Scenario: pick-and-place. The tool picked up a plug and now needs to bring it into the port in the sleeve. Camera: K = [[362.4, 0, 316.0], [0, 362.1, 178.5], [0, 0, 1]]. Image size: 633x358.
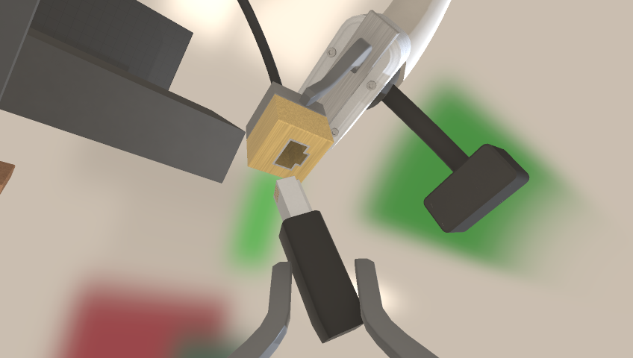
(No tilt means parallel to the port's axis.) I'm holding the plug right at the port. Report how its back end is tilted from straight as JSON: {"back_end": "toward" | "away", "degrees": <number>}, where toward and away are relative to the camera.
{"back_end": "away", "degrees": 16}
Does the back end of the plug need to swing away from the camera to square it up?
No
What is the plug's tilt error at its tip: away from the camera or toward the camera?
The tip is off by 16° toward the camera.
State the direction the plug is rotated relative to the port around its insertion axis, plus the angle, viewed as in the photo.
counterclockwise, 26°
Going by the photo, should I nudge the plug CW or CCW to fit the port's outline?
Nudge it 26° CW.
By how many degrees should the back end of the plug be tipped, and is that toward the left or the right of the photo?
13°, toward the left.
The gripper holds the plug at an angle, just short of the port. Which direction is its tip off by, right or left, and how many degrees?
Left, 13 degrees
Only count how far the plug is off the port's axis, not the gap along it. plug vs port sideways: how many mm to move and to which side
4.3 mm, right
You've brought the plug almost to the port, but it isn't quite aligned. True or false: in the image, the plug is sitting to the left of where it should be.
True
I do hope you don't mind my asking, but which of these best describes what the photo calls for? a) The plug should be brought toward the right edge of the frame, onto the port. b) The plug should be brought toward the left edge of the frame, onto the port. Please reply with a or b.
a
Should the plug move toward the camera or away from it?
toward
